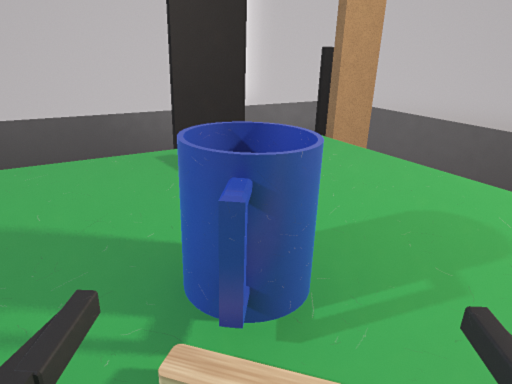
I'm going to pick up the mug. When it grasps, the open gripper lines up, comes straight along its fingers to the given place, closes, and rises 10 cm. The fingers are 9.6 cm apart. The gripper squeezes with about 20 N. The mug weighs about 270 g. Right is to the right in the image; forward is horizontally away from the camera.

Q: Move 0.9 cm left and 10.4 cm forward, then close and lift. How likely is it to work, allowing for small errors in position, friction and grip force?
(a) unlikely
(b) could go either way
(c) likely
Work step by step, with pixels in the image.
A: Open fingertips: (159, 175) and (343, 182)
Their height above the table: 8.8 cm
Way in: clear.
The fingers overlap it by 3.4 cm from their tips.
Width at the pads: 1.2 cm
Once gripped, the pads press on it head-on.
Weight: about 270 g
Center of mass: (247, 227)
The pads can hold that.
Answer: c

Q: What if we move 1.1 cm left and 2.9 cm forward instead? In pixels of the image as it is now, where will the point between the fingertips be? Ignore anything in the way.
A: (242, 252)

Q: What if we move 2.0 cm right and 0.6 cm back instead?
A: (359, 326)

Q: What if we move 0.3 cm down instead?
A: (278, 317)

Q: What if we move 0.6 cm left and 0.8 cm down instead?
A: (256, 333)
